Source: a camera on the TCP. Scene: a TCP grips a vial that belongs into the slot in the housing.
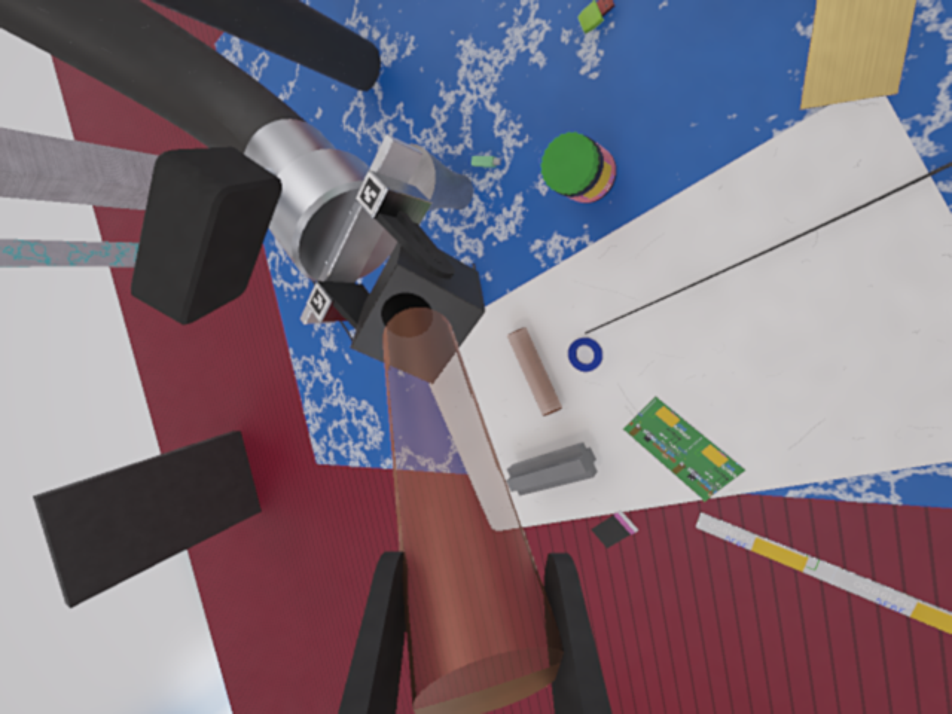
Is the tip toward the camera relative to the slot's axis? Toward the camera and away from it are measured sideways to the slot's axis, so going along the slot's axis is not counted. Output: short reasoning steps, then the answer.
Tip at [418, 337], slot at [407, 315]
Gap along the axis ≈ 54.7 mm
Pushed straight in, it lands at [423, 272]
Its miss has a component of 45.3 px toward the camera
Scale that way ≈ 1.91 px/mm
Offset = 45.3 / 1.91 = 23.7 mm
Answer: yes
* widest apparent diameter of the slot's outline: 52 px
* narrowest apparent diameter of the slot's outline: 45 px
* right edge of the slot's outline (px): [432, 318]
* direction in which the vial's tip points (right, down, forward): [-0.23, -0.56, 0.80]
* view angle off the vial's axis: 33°
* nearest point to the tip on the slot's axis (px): [397, 388]
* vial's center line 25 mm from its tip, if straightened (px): [414, 383]
